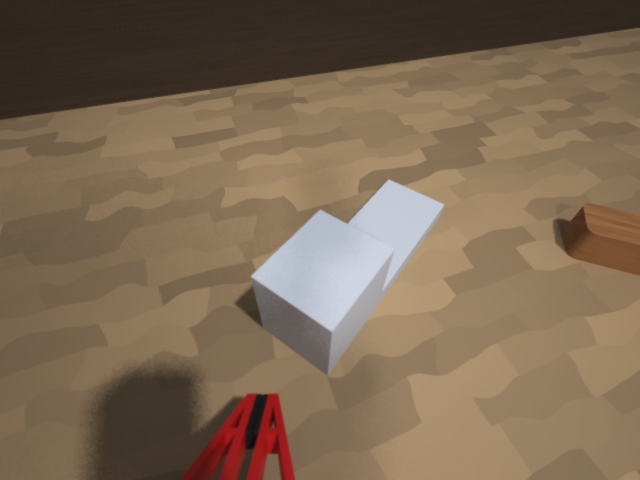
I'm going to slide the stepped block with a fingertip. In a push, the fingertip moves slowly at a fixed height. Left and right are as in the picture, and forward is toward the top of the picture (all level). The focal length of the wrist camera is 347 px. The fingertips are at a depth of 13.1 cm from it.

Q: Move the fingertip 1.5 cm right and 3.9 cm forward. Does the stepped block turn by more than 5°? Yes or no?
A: No

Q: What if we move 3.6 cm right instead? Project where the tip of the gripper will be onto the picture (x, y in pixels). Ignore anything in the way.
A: (357, 401)

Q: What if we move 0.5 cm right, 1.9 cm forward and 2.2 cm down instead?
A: (283, 370)
